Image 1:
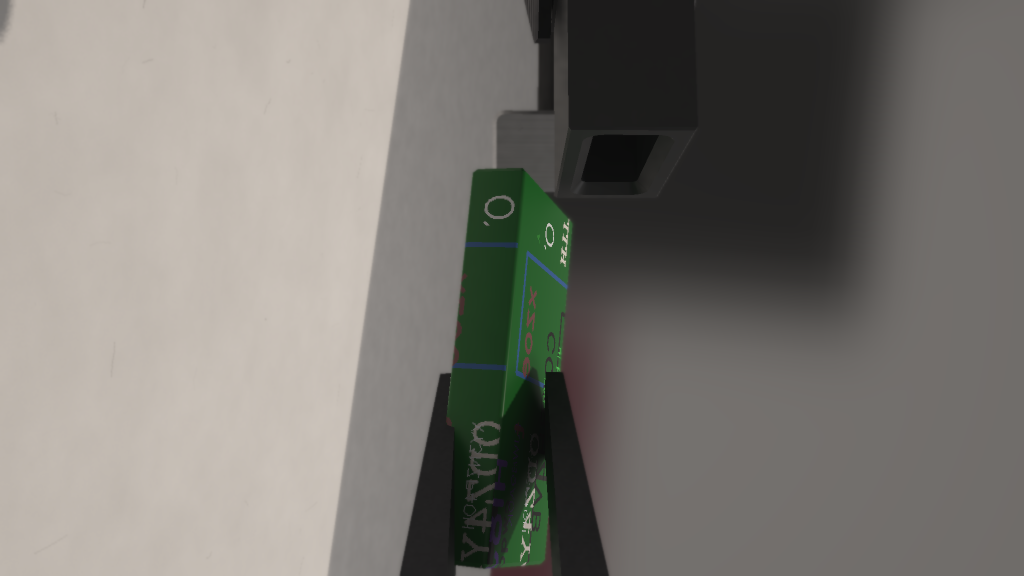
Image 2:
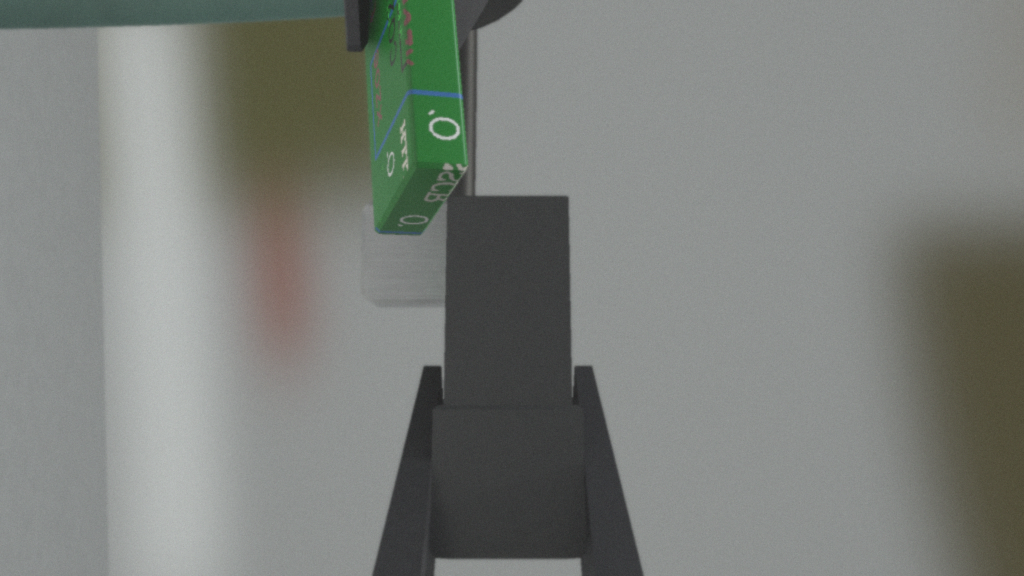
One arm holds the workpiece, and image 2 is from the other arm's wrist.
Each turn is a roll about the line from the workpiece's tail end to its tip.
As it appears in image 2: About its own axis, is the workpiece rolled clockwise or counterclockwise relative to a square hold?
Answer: clockwise

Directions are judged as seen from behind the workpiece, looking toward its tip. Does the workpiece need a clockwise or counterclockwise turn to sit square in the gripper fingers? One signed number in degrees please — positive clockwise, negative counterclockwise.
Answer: 19
